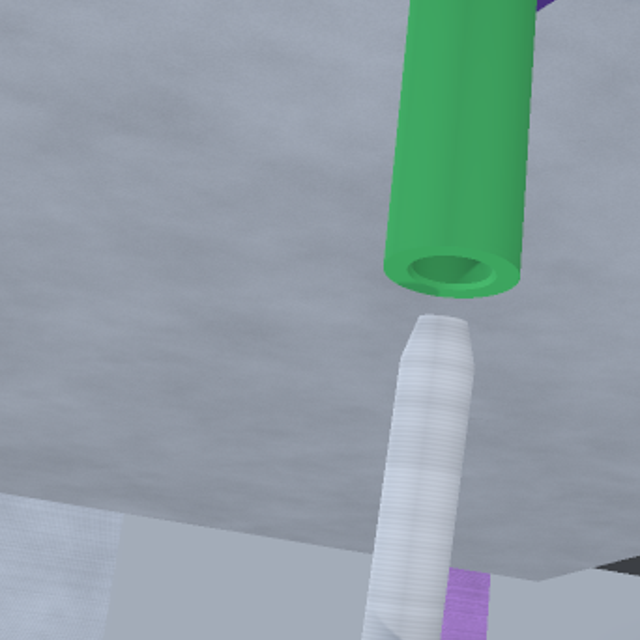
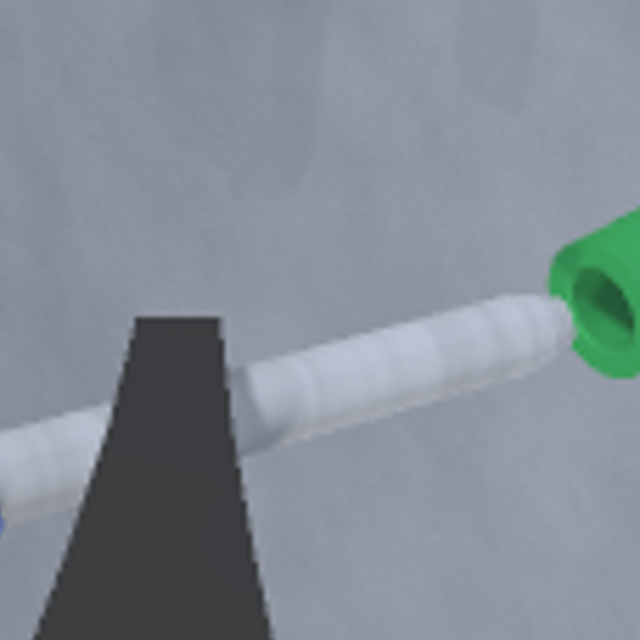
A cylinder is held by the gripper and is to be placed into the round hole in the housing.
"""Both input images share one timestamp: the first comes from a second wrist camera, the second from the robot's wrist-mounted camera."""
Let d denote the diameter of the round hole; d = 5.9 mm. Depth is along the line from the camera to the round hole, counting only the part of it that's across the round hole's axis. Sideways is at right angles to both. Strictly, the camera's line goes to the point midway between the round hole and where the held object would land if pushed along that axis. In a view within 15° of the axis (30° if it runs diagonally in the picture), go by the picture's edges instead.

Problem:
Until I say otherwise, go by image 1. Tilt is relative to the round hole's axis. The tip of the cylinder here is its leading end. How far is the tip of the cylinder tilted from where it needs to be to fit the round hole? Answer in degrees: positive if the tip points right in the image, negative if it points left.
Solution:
+2.9°
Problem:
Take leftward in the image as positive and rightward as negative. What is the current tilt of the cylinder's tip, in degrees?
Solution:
-2.9°
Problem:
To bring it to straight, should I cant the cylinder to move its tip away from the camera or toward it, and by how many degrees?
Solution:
Tip away from the camera, 11.1°
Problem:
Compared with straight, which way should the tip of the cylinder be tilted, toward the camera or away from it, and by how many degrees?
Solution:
Away from the camera, 11.1°
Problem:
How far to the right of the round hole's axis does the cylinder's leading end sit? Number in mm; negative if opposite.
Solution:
-0.3
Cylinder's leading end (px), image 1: x=443, y=319
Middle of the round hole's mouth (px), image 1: x=451, y=273
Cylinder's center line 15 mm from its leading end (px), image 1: x=415, y=527
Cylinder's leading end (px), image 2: x=559, y=323
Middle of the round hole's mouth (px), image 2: x=599, y=311
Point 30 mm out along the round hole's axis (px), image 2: x=258, y=496
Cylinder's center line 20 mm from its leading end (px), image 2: x=301, y=395
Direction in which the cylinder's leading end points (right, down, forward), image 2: [0.84, -0.12, 0.52]
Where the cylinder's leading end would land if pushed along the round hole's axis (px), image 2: x=595, y=303
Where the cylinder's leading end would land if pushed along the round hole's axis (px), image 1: x=447, y=275
